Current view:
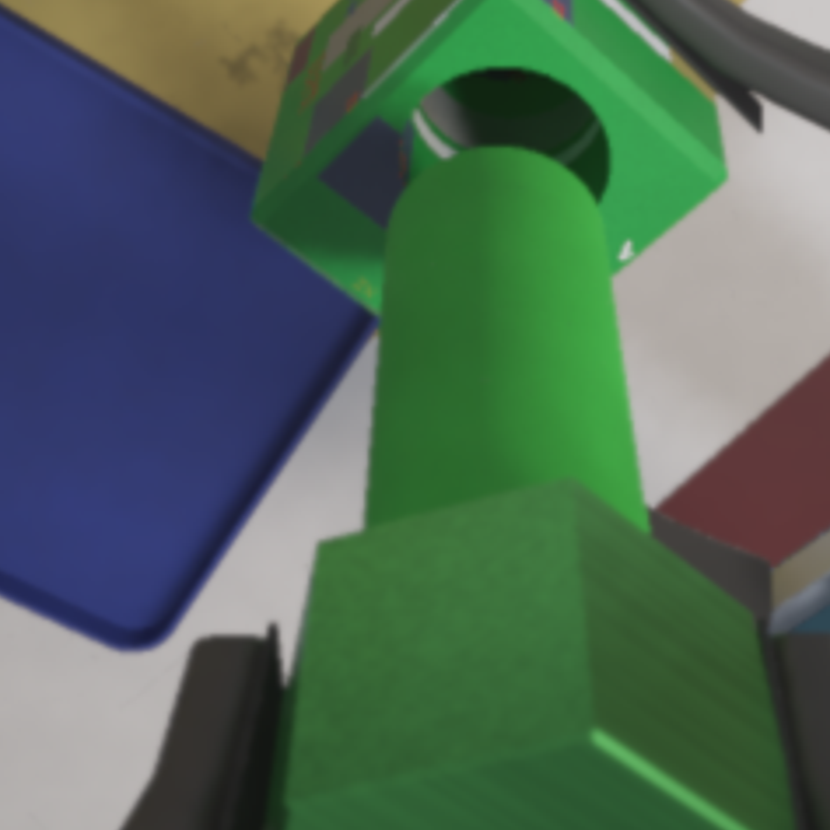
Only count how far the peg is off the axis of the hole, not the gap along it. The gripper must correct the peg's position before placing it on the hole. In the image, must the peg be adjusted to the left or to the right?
To the right

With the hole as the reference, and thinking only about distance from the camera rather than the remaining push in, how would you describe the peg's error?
Further from the camera than the target

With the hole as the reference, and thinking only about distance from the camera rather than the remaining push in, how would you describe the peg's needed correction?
Closer to the camera

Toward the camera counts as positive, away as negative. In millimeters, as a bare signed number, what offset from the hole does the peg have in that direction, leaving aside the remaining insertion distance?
-2

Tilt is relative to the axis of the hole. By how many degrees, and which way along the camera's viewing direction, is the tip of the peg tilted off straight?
5° away from the camera

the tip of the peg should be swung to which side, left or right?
right

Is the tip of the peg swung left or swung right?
It's swung left.
